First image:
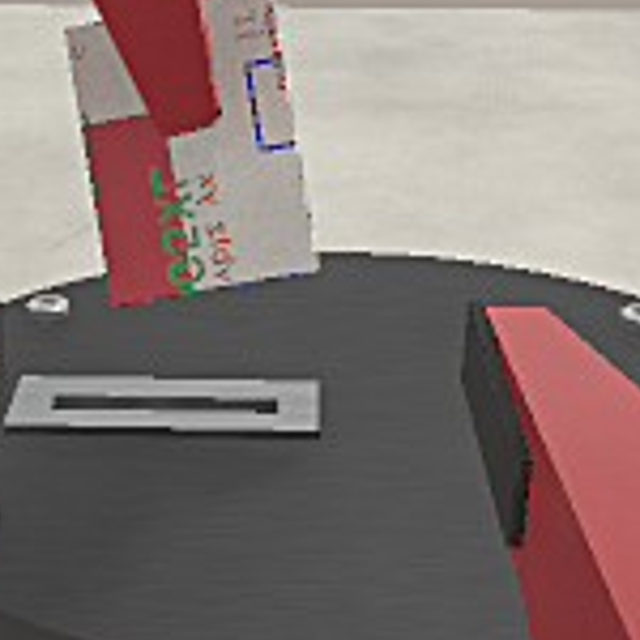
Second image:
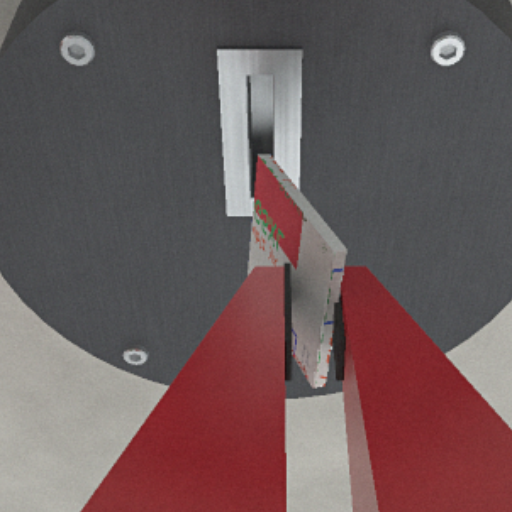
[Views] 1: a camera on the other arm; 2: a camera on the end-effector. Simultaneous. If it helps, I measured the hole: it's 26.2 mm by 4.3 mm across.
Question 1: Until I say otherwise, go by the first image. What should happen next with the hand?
Swing the held part's tail end 9.2 degrees right and 20.9 degrees towards the camera, pivoting on its leading end. Roll it 7.7 degrees counterclockwise, as seen from its tail end. Shift the held part 5.9 mm left and 0.9 mm away from the camera. Then slide it straight in.
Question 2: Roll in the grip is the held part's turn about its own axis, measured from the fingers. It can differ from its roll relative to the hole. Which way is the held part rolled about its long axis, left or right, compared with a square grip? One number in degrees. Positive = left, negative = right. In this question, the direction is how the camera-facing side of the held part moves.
5.7
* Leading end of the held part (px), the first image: x=215, y=289
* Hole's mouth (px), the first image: x=164, y=402
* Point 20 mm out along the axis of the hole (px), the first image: x=162, y=239
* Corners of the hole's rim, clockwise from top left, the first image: x=55, y=392, x=277, y=397, x=276, y=412, x=50, y=407
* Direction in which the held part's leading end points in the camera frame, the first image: [0.17, 0.98, 0.04]
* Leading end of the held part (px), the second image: x=257, y=218
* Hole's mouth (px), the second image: x=261, y=140
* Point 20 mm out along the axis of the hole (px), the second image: x=259, y=213
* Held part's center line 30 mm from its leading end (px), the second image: x=324, y=315
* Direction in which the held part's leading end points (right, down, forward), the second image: [-0.34, -0.54, 0.77]
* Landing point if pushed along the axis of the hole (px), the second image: x=259, y=167
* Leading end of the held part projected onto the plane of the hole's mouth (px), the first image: x=215, y=405
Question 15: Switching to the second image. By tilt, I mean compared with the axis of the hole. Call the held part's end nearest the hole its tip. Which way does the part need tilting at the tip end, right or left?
Right
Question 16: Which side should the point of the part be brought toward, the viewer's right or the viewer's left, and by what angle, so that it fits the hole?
The viewer's right, 19.5°
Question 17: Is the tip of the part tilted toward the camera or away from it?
away
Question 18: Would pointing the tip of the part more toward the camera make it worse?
No
